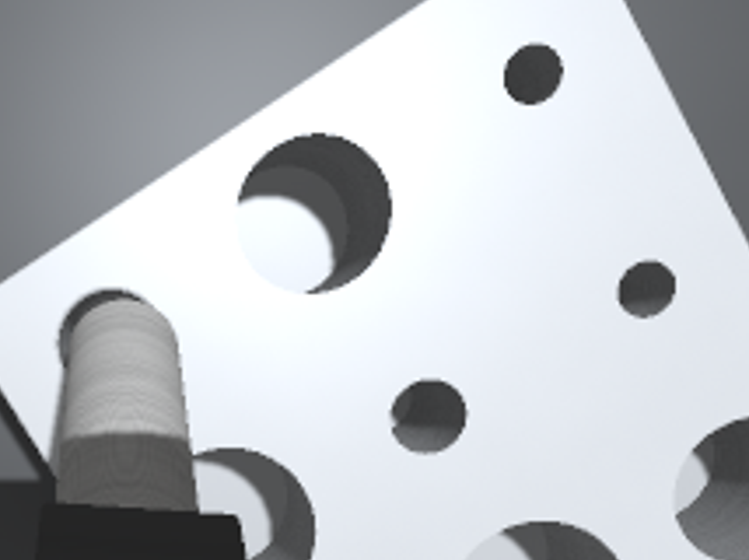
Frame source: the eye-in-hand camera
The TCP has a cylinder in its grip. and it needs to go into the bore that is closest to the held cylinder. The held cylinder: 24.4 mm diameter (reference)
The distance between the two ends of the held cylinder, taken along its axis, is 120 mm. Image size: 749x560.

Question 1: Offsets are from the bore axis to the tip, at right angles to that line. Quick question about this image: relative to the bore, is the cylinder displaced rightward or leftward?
It's displaced rightward.
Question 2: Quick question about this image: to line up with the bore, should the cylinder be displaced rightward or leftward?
It should be displaced leftward.
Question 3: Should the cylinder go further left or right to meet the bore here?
left
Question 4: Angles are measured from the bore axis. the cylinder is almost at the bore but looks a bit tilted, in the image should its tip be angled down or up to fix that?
its tip should be angled down.
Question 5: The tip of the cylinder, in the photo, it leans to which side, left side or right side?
left
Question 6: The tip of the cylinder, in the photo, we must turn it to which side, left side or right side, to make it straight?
right
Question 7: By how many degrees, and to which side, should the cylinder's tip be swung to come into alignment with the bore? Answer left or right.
2 degrees, right
